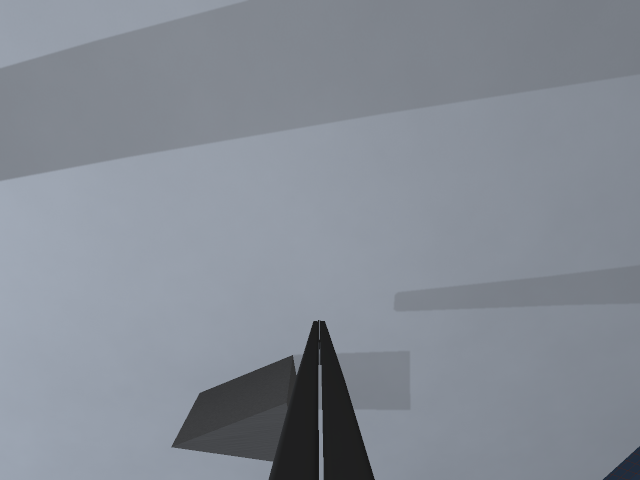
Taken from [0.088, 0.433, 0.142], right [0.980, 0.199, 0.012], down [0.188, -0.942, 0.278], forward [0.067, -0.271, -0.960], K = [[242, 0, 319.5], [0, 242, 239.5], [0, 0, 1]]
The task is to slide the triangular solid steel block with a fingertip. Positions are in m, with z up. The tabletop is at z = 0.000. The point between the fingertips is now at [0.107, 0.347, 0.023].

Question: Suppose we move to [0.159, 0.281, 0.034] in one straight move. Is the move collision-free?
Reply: Yes.
